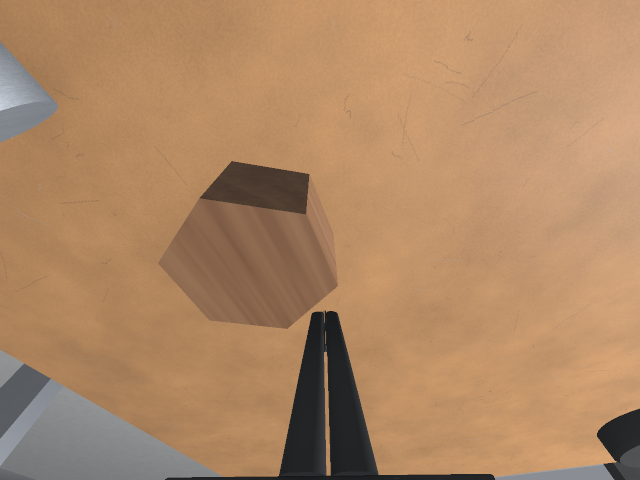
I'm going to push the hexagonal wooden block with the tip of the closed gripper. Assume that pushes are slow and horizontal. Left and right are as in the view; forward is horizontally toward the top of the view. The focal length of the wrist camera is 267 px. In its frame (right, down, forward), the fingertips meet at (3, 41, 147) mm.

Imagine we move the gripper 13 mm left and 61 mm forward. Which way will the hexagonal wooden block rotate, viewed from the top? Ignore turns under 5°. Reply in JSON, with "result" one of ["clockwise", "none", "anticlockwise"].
{"result": "anticlockwise"}
